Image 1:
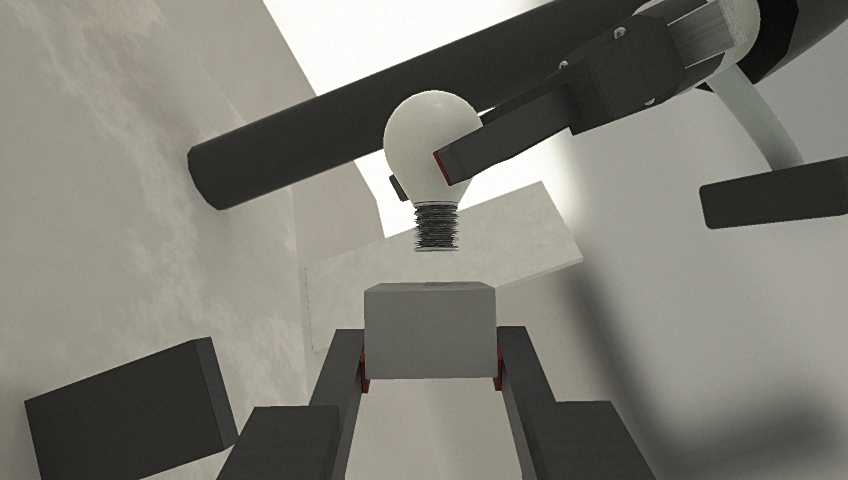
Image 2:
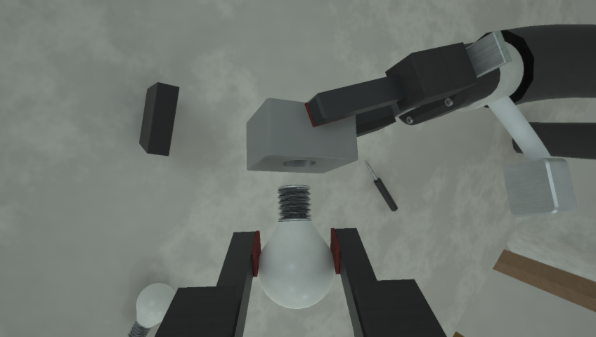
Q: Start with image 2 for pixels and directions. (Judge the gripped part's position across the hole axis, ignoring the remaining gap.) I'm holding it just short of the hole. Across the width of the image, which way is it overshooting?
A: To the left.

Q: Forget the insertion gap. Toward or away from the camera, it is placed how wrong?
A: Too far away from the camera

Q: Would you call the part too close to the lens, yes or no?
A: No
